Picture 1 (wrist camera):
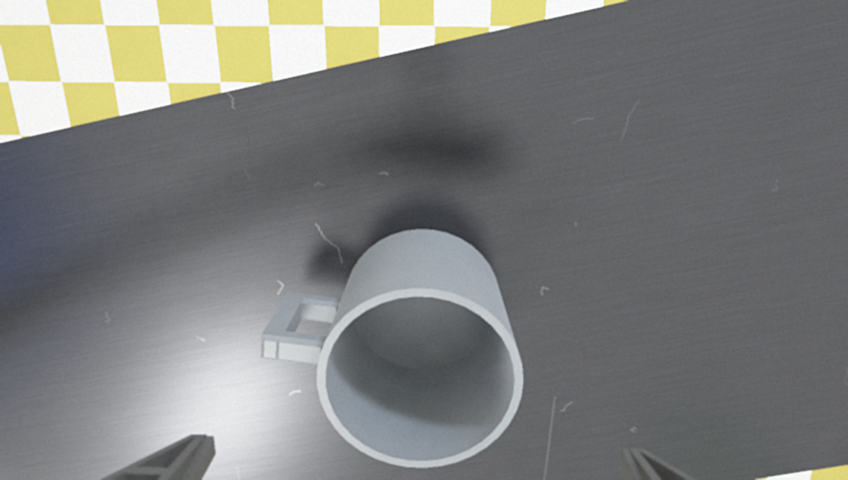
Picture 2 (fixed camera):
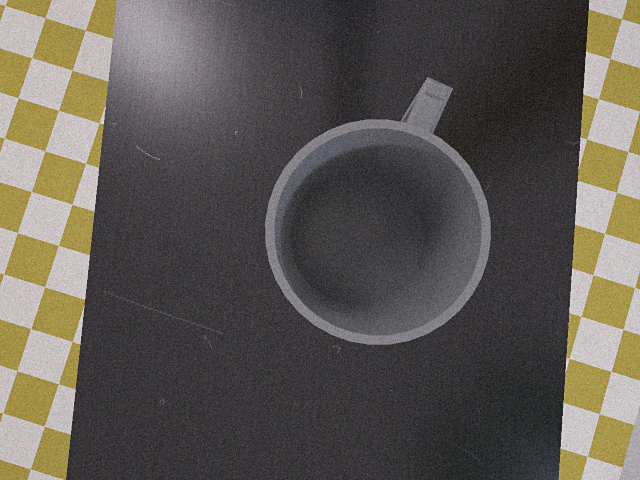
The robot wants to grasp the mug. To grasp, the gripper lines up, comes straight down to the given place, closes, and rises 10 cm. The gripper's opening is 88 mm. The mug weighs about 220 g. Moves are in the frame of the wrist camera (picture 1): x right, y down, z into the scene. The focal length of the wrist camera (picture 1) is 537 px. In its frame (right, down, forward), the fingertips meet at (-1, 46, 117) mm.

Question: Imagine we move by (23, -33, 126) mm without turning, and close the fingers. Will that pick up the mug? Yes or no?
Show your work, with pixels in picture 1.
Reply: Open fingertips: (375, 265) and (569, 271)
Their height above the table: 48 mm
Way in: a finger hits the mug at (366, 302).
Answer: No

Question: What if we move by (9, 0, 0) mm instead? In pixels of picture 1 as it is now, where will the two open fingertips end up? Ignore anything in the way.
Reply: (255, 444) and (658, 458)

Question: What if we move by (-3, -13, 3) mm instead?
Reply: (207, 382) and (600, 395)
